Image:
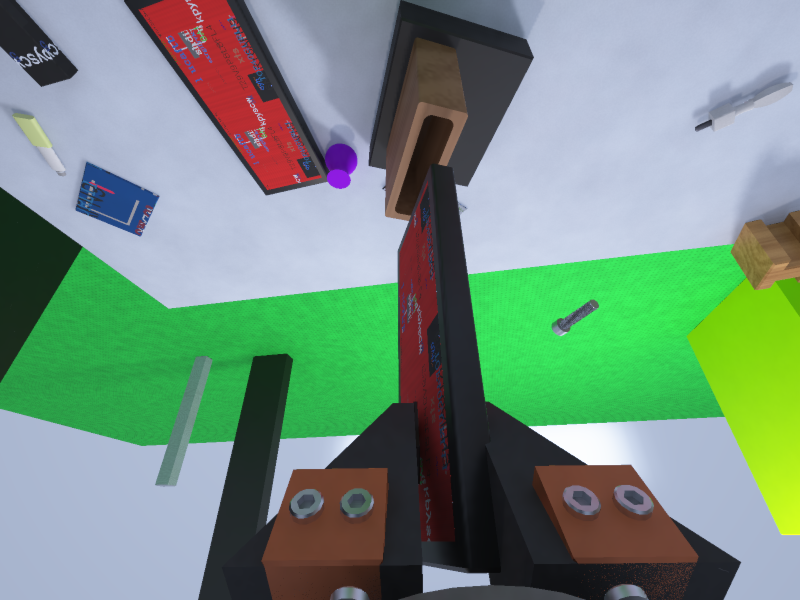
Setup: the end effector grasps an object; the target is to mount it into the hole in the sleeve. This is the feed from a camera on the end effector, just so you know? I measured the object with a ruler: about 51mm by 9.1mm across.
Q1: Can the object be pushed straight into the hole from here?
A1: Yes. It's lined up and straight, so slide it straight in.

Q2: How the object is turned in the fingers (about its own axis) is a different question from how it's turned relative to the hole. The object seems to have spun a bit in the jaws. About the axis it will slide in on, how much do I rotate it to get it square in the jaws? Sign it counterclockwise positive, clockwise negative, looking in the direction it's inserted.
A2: 16°

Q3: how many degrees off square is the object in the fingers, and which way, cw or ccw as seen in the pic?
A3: 16° cw

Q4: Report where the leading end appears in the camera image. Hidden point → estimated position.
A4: (422, 214)

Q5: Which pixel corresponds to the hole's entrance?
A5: (420, 172)

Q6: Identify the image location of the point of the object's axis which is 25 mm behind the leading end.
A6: (424, 260)

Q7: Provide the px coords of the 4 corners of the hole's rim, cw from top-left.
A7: (425, 113), (455, 120), (417, 216), (393, 212)

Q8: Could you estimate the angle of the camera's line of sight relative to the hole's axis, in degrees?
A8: 38

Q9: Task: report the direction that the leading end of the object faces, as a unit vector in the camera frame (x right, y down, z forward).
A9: [-0.01, -0.84, 0.55]

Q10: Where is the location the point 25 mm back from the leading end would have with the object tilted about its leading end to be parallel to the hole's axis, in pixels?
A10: (424, 260)

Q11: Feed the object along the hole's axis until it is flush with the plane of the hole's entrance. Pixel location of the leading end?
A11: (419, 172)

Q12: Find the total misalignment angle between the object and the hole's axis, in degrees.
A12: 0
